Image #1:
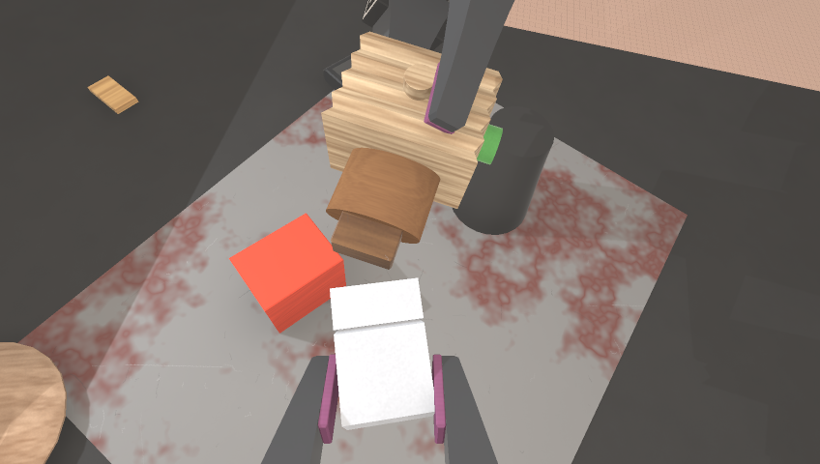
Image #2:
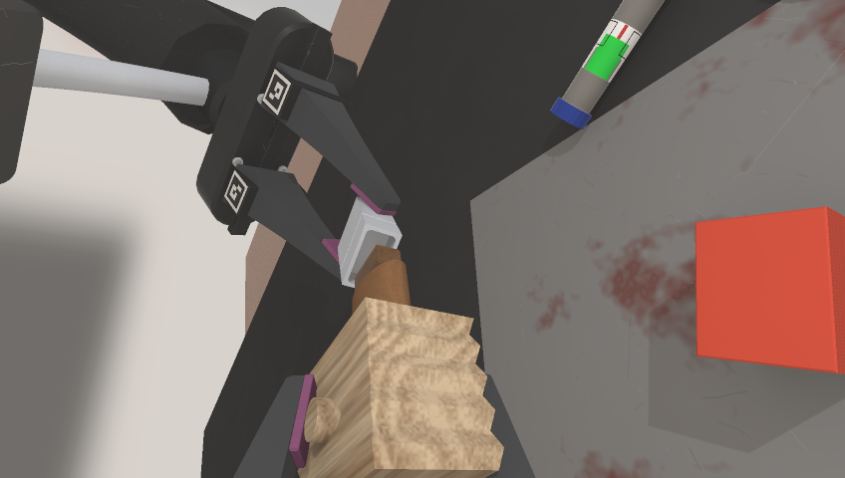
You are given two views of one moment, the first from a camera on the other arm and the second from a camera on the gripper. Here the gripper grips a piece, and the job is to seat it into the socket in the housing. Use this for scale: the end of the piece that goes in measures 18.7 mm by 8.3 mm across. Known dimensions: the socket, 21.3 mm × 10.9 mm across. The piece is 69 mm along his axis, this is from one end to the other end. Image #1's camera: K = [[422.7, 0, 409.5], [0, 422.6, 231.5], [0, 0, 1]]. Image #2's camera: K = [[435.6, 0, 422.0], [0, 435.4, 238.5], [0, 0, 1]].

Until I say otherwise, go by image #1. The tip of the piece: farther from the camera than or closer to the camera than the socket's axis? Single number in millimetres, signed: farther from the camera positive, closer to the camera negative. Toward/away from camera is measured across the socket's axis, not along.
-0.6
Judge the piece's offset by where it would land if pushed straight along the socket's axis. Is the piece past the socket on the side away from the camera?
No
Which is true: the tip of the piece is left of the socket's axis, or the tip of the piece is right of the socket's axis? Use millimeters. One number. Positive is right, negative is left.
-2.8
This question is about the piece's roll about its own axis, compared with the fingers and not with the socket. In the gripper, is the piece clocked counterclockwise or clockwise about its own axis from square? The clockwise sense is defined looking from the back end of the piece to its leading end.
Clockwise
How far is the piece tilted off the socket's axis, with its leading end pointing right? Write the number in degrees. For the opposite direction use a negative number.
-25.9
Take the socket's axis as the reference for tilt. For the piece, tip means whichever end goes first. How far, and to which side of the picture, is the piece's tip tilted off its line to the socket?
25.9° to the left
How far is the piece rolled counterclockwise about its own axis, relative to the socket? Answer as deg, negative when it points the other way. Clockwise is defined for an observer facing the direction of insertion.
-1.1
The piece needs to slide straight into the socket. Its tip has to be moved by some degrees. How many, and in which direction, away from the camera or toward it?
7.1 degrees, away from the camera.
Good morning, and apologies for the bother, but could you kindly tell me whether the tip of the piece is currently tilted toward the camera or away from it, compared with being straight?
Toward
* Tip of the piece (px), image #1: (360, 256)
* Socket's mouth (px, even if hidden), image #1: (374, 286)
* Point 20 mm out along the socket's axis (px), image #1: (366, 220)
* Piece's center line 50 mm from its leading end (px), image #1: (412, 123)
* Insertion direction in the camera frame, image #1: [0.14, 0.96, -0.26]
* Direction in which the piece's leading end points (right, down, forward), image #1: [-0.30, 0.87, -0.38]
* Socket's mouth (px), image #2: (371, 260)
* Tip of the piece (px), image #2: (376, 263)
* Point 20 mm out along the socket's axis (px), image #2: (379, 286)
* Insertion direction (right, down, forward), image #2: [-0.22, -0.36, 0.91]
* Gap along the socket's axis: 9.2 mm
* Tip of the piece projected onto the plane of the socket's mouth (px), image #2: (373, 252)
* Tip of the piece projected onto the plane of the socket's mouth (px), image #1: (364, 287)
